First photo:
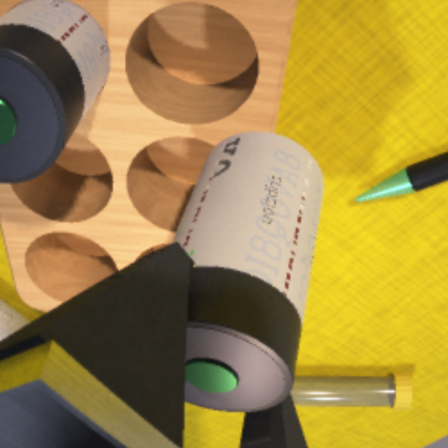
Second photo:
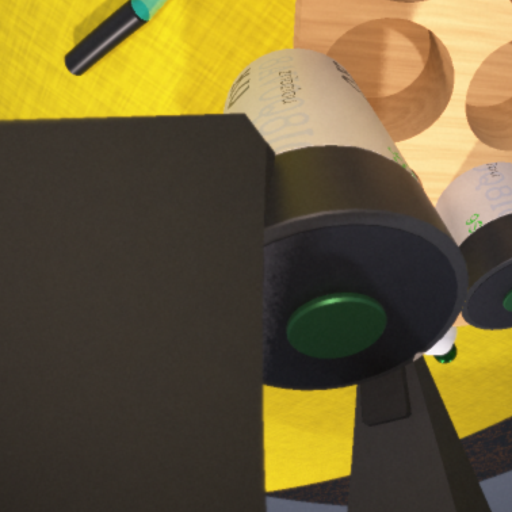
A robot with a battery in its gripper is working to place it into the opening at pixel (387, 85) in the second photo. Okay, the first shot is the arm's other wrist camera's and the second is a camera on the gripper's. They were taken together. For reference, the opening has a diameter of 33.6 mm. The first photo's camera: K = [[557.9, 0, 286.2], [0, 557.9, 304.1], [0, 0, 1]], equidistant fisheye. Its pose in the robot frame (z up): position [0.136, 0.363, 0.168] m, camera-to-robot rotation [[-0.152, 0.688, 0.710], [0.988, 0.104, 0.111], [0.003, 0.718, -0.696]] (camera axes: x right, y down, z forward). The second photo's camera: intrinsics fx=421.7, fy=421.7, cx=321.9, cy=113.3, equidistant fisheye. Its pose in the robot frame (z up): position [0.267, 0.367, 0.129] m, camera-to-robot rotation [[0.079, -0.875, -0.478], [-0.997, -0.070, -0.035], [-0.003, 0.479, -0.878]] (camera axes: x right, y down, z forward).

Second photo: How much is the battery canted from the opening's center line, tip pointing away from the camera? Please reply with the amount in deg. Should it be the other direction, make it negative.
5
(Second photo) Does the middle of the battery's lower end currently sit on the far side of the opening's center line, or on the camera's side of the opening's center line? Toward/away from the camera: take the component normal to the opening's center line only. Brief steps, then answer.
The second photo: tip at (293, 115), opening at (387, 85)
The first photo: tip at (263, 181), opening at (183, 188)
Let g be the gap along the axis, d the offset away from the second photo's camera, and s the offset to the right in the second photo
s ≈ -22.9 mm
In the second photo it looks 0.0 mm out along the axis: 0.44 g + 0.87 d + 0.23 s = 0.0
In the first photo it looks -6.9 mm out along the axis: 0.58 g - 0.77 d + 0.27 s = -6.9
Solving: g = 4.1 mm, d = 4.0 mm
So: Far side
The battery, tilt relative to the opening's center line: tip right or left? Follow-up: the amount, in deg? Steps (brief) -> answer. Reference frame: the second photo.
Tip at (293, 115)
50 mm back along its center line: (322, 261)
If it were straight, that would be at (273, 285)
The difference has a component of 52.9 px right
At about 7.17 px/mm, that's 52.9 / 7.17 = 7.4 mm
Its rear end leans asin(7.4 / 50) = 9° that way, so its tip points left
So: 9 degrees left
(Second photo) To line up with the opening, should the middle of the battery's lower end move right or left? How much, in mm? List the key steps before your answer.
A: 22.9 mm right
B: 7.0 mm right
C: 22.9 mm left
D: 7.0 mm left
Tip at (293, 115), opening at (387, 85)
Gap along the axis ≈ 4.1 mm
Pushed straight in, it lands at (295, 107)
Its miss has a component of 94.5 px left
Scale that way ≈ 4.12 px/mm
Offset = 94.5 / 4.12 = 22.9 mm
So: A
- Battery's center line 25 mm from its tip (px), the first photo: (245, 245)
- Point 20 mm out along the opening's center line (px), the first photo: (172, 231)
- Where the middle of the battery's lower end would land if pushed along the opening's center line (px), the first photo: (263, 173)
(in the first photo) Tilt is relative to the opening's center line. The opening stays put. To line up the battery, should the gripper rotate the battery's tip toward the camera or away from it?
Rotate the tip 6° away from the camera.
